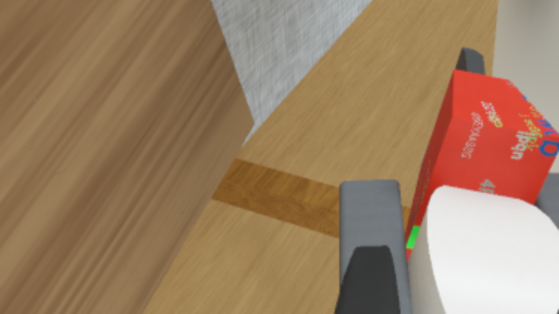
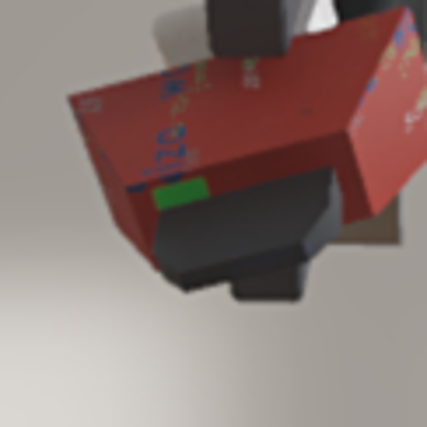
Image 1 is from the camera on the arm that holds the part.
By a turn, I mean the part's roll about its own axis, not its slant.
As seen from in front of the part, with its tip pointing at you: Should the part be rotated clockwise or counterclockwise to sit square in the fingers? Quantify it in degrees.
13.5° clockwise
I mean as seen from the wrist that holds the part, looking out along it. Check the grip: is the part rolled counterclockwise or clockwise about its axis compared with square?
Clockwise
